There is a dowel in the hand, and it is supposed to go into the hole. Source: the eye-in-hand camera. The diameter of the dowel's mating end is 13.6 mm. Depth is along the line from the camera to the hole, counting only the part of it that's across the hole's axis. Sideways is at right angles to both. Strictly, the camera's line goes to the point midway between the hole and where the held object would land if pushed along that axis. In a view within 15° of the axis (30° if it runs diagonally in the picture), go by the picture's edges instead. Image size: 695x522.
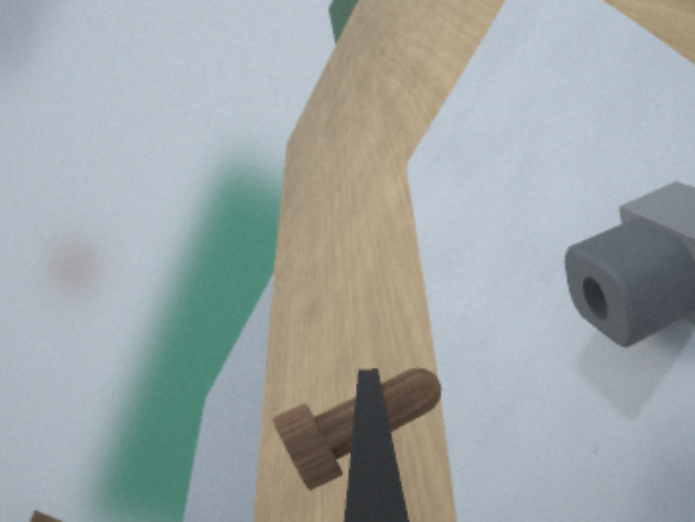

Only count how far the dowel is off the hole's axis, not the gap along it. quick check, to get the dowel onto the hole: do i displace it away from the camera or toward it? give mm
away from the camera, 9.1 mm
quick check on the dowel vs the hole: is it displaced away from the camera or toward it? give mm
toward the camera, 9.1 mm
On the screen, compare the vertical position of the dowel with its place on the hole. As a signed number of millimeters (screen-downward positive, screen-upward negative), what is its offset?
+4.9 mm
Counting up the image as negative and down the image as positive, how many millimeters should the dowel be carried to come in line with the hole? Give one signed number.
-4.9 mm
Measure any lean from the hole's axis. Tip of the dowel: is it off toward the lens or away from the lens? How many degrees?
Away from the lens, 6°
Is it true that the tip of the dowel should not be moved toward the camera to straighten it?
No
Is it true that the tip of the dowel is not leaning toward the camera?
Yes
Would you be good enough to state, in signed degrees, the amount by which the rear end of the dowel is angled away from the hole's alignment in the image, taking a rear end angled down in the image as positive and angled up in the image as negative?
+9°
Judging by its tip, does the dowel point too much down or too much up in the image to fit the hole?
up
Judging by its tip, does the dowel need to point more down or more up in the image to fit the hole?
down
